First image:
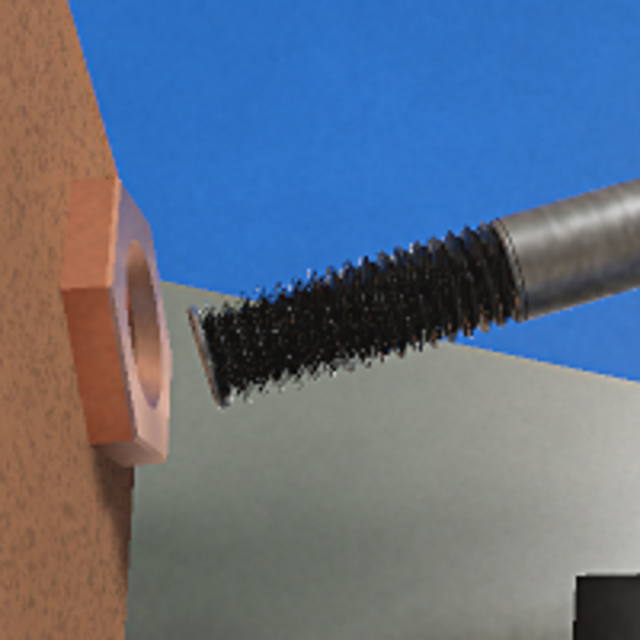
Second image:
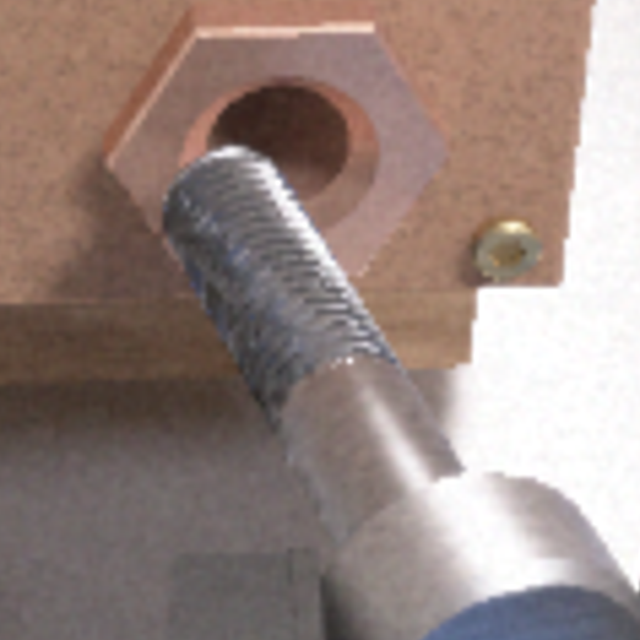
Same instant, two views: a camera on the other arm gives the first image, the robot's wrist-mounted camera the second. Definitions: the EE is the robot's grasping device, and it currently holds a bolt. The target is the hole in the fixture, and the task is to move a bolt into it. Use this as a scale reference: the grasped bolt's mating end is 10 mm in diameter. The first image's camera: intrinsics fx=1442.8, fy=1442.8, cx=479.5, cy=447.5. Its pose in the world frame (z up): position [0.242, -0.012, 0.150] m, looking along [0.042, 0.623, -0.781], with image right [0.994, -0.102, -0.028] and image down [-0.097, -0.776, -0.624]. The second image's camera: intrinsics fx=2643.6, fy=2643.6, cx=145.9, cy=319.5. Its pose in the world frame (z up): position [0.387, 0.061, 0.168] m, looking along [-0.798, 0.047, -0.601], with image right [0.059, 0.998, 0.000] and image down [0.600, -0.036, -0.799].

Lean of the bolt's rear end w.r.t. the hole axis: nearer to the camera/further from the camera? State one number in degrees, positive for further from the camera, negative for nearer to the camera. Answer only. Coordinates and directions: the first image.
7

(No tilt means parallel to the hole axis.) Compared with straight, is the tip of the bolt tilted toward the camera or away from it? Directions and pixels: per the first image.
The tip is tilted 7° toward the camera.

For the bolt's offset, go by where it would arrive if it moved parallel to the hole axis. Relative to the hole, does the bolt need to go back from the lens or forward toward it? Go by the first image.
Back from the lens, 3.4 mm.

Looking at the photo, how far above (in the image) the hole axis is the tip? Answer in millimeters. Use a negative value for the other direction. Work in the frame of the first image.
-3.6

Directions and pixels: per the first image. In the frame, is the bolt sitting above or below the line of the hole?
Below
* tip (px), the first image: (202, 359)
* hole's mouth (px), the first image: (144, 324)
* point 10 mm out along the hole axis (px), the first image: (255, 314)
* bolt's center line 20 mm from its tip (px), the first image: (418, 296)
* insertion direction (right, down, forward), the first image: [-0.99, 0.10, -0.04]
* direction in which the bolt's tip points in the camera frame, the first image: [-0.95, 0.29, -0.14]
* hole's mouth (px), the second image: (280, 161)
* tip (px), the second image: (222, 201)
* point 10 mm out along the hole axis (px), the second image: (294, 235)
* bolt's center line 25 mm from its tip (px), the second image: (330, 388)
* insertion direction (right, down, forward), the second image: [-0.06, -0.60, 0.80]
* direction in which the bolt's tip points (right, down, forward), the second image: [-0.27, -0.54, 0.80]
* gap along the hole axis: 5.3 mm
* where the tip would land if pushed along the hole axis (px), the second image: (216, 163)
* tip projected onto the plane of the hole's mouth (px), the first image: (142, 365)
